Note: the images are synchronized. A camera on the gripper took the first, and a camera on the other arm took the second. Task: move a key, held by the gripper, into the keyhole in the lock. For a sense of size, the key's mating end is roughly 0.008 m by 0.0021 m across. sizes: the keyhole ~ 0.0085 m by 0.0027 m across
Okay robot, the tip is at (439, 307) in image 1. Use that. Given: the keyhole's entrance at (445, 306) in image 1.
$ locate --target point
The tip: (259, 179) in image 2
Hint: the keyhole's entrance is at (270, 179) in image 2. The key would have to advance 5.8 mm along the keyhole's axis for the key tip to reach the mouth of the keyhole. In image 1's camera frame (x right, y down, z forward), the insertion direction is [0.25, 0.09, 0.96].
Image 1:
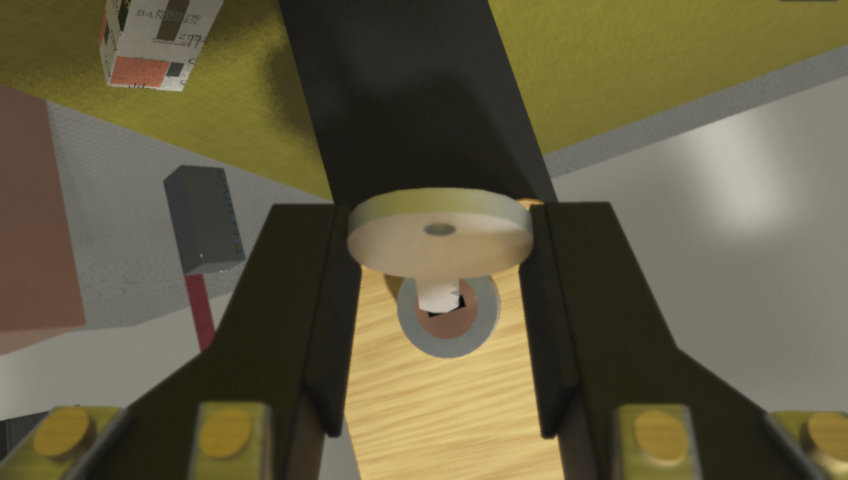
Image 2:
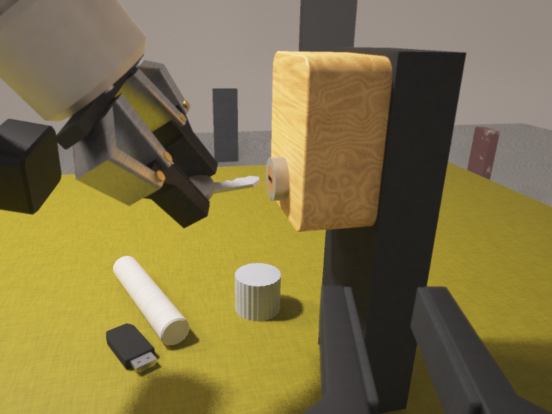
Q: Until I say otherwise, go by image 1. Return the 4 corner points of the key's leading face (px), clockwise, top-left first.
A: (434, 302), (445, 302), (445, 312), (434, 312)
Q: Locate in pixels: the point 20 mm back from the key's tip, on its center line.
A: (439, 277)
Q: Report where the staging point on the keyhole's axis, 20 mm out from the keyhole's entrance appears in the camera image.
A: (422, 310)
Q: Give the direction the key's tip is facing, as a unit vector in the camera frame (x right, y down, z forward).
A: [0.03, 0.38, 0.93]
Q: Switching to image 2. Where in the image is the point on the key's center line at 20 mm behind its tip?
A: (221, 186)
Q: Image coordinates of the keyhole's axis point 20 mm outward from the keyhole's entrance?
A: (231, 181)
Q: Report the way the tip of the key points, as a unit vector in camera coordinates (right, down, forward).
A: [0.98, -0.16, -0.13]
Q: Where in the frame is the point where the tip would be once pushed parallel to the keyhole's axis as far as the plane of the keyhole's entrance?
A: (270, 179)
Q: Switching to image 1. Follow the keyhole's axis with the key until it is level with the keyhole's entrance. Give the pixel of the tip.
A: (445, 306)
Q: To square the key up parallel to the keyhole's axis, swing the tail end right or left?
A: Left
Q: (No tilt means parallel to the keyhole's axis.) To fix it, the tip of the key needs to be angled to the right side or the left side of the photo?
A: It needs to be angled to the right side.
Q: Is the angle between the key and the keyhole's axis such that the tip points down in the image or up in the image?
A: Down
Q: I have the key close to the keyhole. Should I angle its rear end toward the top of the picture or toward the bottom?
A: Bottom
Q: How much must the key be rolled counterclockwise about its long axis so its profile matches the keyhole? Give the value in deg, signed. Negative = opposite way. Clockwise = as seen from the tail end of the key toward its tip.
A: 15.2
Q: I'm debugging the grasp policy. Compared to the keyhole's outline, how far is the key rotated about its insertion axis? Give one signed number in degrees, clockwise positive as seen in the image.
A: 15.2°
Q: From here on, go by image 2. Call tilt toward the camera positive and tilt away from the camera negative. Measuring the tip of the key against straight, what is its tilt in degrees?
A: +20.0°
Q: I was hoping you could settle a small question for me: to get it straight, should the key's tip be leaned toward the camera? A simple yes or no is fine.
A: No
